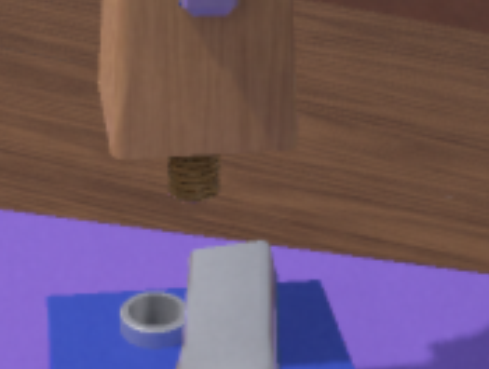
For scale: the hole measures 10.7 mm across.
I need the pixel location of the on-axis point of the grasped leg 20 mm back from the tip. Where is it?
[194, 94]
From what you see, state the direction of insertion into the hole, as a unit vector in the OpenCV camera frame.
[-0.05, 0.84, 0.53]
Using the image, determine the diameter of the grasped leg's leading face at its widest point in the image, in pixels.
51
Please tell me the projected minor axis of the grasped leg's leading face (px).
25
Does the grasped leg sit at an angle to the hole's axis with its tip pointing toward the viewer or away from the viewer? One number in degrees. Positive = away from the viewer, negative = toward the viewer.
0
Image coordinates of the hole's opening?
[155, 310]
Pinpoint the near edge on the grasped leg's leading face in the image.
[193, 204]
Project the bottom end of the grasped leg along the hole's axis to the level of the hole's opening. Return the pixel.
[190, 313]
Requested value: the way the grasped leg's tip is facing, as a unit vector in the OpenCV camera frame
[-0.03, 0.85, 0.53]
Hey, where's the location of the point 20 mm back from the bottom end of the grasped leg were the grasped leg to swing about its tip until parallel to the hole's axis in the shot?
[196, 95]
